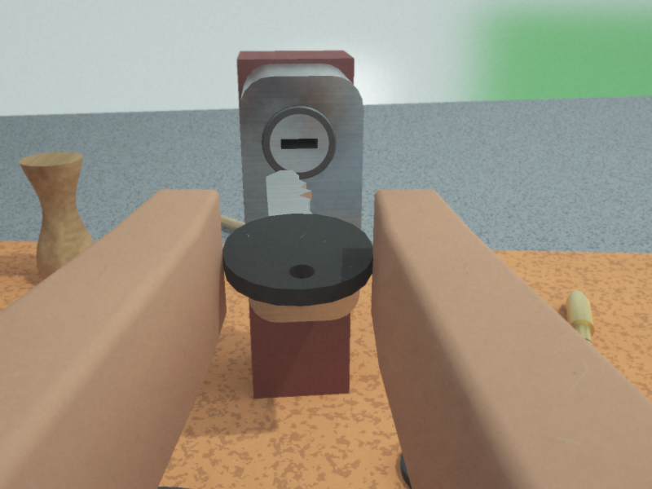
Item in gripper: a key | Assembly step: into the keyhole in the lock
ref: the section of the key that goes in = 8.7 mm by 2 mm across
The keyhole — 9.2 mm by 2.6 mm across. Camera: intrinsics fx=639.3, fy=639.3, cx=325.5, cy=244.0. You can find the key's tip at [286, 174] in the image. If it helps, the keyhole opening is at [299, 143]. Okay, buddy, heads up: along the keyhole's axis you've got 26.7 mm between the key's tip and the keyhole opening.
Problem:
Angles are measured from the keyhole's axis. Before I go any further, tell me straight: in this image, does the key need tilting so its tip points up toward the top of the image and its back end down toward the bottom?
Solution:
No
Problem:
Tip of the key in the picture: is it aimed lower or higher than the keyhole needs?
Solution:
higher
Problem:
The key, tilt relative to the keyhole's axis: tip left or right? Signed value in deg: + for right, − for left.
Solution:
-1
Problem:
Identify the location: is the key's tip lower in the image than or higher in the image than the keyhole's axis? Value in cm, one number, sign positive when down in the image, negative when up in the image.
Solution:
0.0
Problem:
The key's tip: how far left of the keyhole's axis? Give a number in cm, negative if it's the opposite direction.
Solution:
0.4
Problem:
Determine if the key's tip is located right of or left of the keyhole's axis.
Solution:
left
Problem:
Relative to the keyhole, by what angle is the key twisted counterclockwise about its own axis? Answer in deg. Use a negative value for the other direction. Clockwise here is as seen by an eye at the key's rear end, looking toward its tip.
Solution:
0
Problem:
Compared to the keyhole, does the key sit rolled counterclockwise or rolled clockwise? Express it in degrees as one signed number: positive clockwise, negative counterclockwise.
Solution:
0
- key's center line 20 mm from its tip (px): [292, 218]
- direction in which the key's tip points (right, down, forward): [-0.11, -0.49, 0.86]
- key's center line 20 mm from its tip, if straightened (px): [290, 204]
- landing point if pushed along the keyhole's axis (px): [282, 145]
